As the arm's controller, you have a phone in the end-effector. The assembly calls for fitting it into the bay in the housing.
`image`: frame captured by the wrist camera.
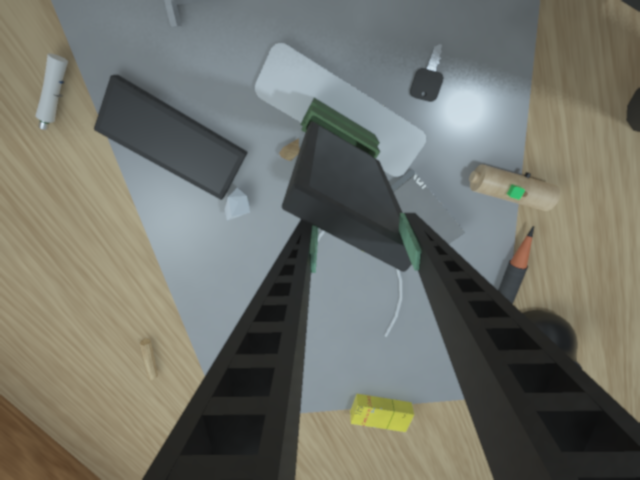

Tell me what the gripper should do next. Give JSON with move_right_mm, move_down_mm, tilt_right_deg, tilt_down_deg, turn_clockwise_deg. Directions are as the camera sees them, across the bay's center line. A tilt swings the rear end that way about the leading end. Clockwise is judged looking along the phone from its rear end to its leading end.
{"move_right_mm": -0.4, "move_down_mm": 0.1, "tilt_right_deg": 0, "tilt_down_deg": 0, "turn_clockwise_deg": 0}
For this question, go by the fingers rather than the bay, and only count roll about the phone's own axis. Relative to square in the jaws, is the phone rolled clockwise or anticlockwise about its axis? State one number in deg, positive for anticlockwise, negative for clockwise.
-31.9
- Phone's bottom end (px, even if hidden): (342, 148)
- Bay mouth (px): (341, 141)
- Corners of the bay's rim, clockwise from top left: (312, 114), (377, 152), (368, 166), (304, 129)
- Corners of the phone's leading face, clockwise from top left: (312, 122), (378, 161), (371, 172), (306, 134)
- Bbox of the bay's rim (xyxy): [304, 114, 377, 166]
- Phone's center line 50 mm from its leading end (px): (345, 170)
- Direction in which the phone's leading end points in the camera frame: [0.02, -0.46, 0.89]
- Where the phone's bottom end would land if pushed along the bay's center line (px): (341, 141)
